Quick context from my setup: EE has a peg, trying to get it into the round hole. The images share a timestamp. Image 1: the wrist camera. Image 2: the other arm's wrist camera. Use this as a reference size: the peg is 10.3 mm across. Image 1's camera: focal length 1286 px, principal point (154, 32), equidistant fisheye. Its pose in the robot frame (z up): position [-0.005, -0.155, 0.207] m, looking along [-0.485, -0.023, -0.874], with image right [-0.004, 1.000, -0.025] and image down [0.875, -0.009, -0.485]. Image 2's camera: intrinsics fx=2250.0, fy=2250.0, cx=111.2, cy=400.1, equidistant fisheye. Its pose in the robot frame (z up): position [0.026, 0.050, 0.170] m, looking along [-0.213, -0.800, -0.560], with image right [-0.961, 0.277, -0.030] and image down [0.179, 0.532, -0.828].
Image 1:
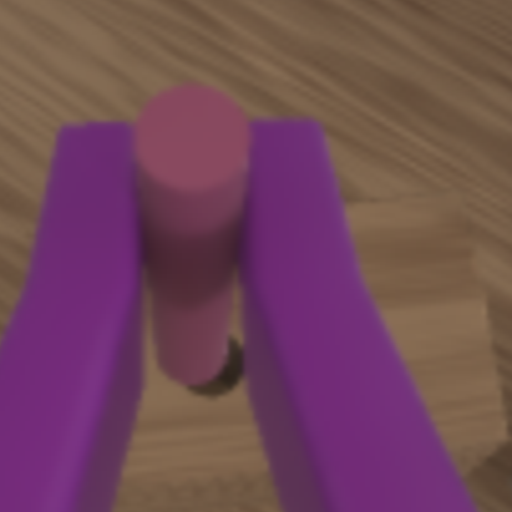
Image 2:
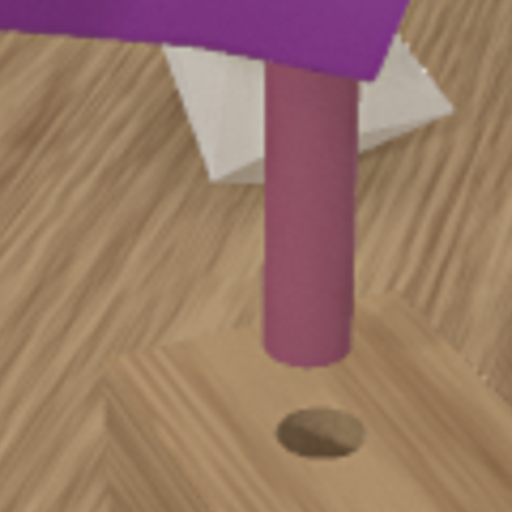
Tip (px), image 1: (190, 349)
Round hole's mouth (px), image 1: (210, 362)
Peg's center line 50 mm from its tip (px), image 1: (191, 228)
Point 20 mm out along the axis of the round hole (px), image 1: (212, 326)
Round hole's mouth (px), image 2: (321, 433)
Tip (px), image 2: (307, 343)
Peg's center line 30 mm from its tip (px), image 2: (311, 110)
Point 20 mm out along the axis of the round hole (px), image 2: (324, 286)
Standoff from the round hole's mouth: 10.8 mm
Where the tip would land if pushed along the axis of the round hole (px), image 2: (305, 420)
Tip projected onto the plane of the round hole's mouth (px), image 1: (190, 368)
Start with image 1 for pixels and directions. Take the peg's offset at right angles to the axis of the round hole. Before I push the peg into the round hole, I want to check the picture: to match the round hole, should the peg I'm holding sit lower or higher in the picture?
higher
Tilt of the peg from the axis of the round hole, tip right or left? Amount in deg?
0.0°
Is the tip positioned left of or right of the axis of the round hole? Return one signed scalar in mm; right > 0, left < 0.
-3.0
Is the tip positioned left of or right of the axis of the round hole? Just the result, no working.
Left
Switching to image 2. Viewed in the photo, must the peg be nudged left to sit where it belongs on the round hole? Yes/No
No
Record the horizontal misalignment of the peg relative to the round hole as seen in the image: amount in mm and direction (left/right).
1.8 mm left
